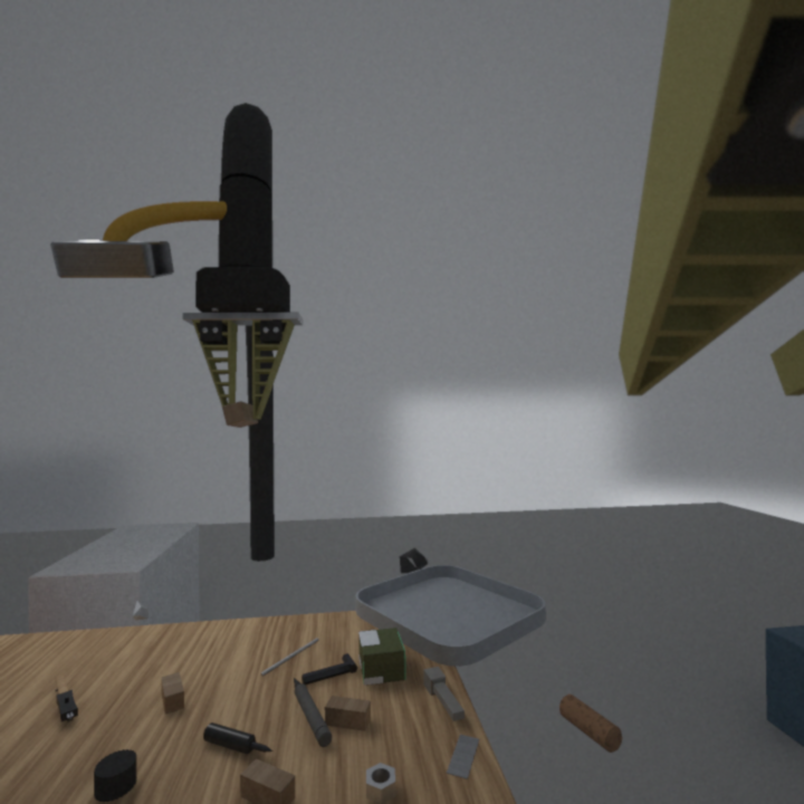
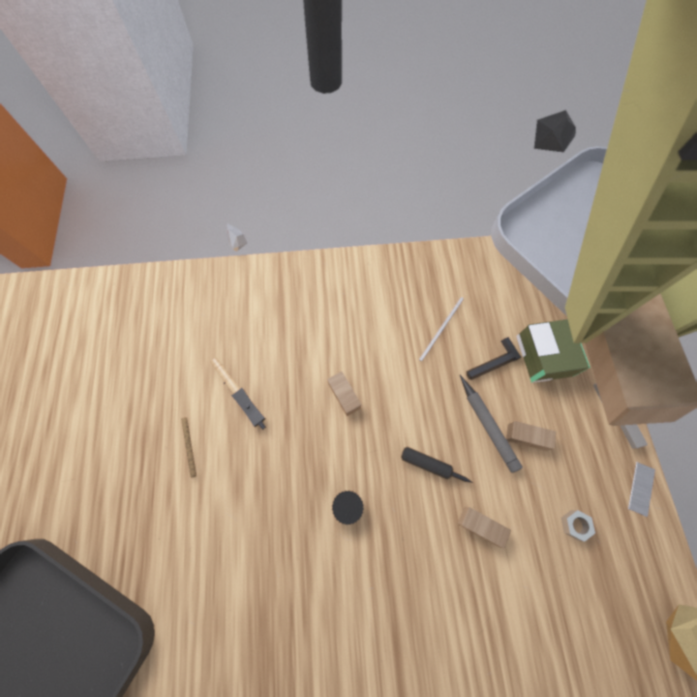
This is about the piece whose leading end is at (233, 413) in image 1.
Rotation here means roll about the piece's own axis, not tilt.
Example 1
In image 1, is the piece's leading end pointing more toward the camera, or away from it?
Toward
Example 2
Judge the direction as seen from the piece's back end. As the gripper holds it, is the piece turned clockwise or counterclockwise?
Clockwise
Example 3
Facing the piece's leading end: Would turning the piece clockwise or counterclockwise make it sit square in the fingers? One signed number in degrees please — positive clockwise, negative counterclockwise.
+16
